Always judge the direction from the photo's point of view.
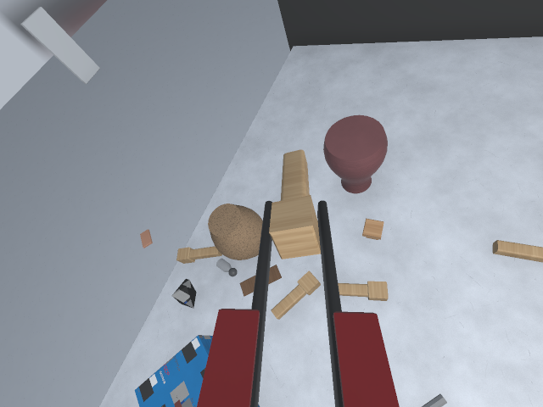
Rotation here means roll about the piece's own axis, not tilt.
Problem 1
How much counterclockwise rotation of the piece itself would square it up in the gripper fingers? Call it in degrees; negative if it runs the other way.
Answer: -14

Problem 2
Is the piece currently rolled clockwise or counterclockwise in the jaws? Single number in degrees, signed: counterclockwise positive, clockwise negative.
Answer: 14
